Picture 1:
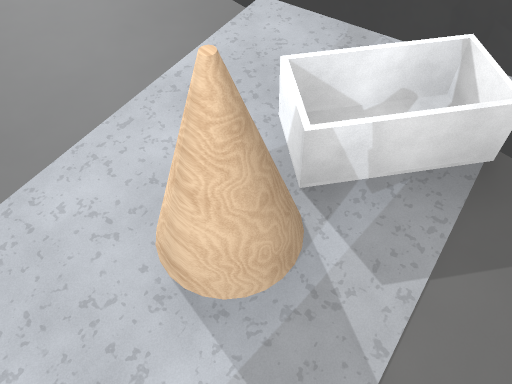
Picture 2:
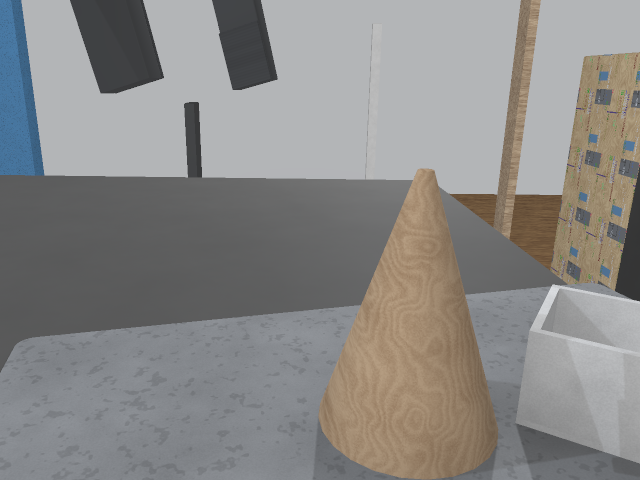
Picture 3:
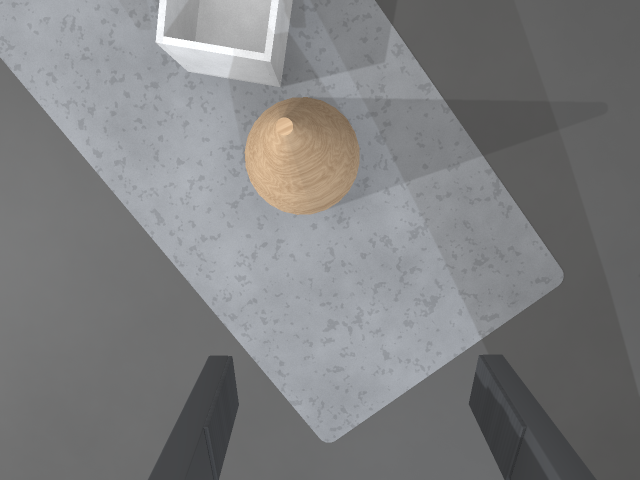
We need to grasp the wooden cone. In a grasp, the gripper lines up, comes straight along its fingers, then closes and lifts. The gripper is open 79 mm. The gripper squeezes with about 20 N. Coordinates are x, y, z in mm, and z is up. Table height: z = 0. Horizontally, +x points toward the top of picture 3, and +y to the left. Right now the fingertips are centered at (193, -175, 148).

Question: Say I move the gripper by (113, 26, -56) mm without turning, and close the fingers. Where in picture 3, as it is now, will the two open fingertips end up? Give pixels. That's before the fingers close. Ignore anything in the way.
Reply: (202, 80) and (377, 78)

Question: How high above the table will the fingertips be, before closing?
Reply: 92 mm

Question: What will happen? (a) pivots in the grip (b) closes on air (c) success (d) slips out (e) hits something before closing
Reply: b

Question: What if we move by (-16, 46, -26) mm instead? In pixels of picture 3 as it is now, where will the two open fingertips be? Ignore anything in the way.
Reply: (142, 382) and (332, 381)
